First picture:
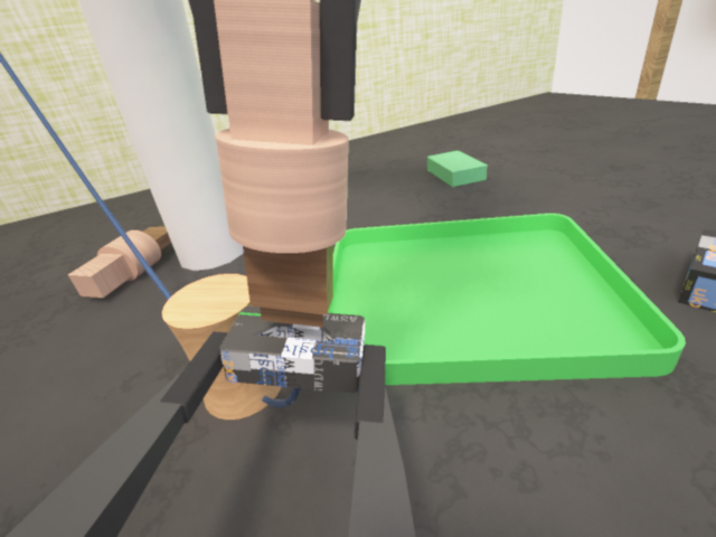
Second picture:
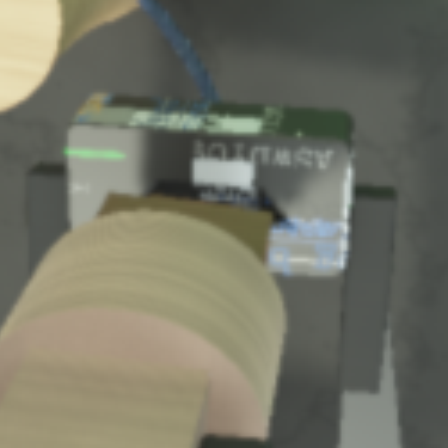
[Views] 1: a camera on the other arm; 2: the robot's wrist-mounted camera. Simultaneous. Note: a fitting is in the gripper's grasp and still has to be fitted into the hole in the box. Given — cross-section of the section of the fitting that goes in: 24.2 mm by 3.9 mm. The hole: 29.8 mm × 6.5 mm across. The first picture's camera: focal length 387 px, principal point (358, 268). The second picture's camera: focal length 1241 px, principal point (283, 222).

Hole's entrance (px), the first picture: (297, 331)
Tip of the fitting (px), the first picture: (293, 320)
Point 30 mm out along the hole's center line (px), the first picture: (294, 264)
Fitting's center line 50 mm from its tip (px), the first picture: (286, 196)
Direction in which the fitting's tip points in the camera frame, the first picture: [-0.04, 0.86, 0.50]
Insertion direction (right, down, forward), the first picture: [-0.04, 0.86, 0.50]
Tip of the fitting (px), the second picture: (196, 210)
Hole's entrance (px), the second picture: (208, 203)
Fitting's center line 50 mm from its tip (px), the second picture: (144, 351)
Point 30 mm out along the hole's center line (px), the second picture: (182, 277)
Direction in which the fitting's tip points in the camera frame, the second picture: [0.09, -0.41, 0.91]
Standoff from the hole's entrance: 4.5 mm
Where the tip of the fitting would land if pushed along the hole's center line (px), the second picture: (199, 200)
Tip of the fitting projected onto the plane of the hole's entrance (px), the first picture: (294, 330)
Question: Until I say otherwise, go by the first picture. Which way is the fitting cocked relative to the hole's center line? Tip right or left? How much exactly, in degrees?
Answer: 0°
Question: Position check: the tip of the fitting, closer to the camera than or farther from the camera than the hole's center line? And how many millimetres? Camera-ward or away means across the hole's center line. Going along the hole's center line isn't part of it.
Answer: Farther, 0.9 mm
